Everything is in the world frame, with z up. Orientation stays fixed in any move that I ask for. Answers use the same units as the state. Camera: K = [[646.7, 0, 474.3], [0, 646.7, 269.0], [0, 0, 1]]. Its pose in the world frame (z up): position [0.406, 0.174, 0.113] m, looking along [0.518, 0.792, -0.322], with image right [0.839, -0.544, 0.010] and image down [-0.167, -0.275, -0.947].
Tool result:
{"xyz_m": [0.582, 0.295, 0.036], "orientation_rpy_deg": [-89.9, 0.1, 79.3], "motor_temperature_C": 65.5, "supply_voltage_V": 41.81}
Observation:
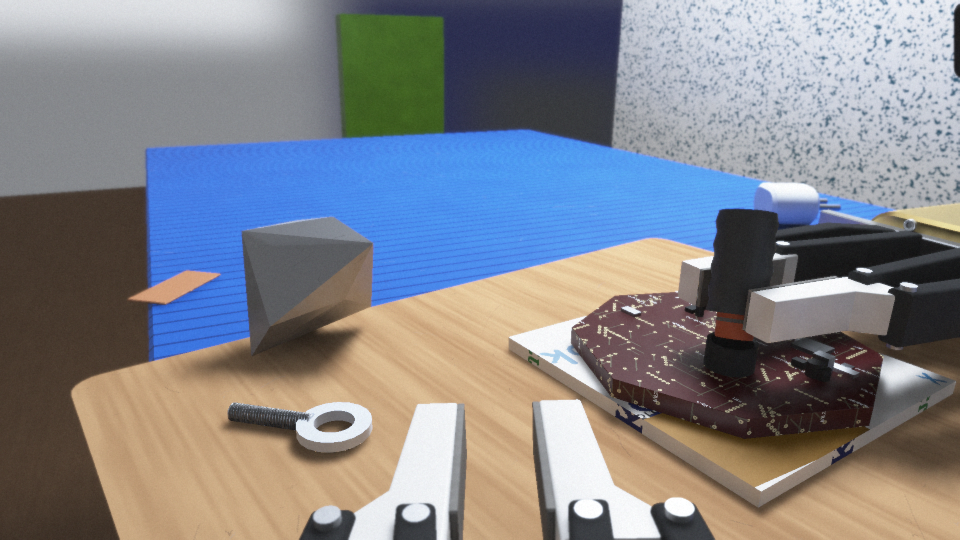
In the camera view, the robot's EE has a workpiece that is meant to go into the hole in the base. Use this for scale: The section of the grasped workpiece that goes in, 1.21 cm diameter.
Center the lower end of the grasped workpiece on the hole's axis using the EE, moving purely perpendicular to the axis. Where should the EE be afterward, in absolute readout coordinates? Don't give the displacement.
[0.584, 0.296, 0.036]
